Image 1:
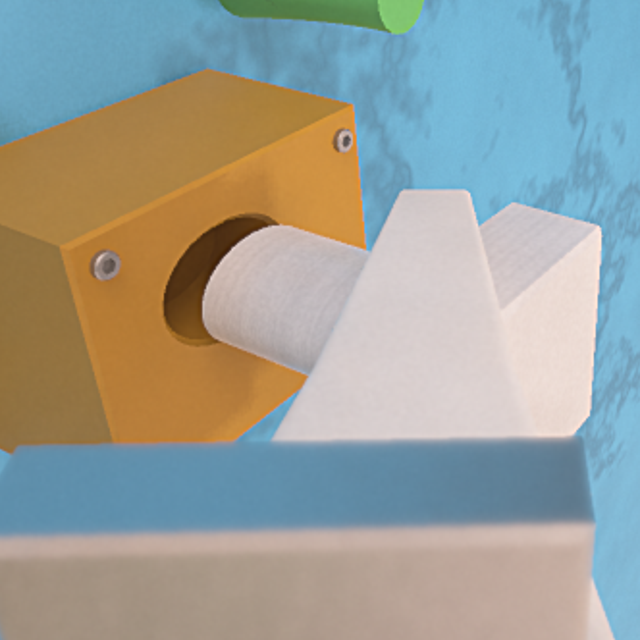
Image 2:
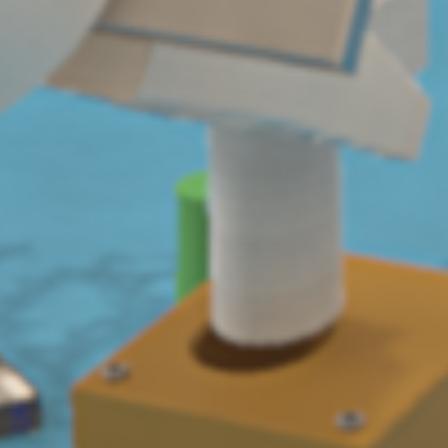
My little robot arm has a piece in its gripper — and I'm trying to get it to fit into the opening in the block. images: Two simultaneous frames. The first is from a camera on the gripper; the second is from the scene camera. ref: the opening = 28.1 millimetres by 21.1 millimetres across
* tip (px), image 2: (279, 310)
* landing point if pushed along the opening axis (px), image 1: (245, 278)
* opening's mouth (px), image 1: (229, 279)
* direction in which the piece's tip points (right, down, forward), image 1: [-0.88, -0.27, 0.40]
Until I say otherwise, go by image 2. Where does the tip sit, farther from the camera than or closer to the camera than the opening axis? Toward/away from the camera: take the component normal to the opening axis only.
farther
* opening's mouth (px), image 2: (261, 336)
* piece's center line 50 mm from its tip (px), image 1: (495, 367)
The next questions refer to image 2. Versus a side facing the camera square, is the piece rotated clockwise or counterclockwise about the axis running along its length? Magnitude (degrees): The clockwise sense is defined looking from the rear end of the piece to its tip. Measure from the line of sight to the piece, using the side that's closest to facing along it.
clockwise, 29.8°
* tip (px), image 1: (260, 283)
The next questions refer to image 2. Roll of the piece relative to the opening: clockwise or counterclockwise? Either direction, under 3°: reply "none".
none
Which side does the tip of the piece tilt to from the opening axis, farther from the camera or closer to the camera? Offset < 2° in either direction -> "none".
none
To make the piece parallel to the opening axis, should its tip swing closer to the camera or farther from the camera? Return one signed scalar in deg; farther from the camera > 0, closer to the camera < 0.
0.0
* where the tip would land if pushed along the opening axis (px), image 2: (279, 329)
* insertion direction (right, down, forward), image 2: [0.00, 0.94, 0.34]
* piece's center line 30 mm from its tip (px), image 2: (274, 148)
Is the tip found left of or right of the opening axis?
right
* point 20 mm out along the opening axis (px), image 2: (258, 228)
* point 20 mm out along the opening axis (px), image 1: (316, 310)
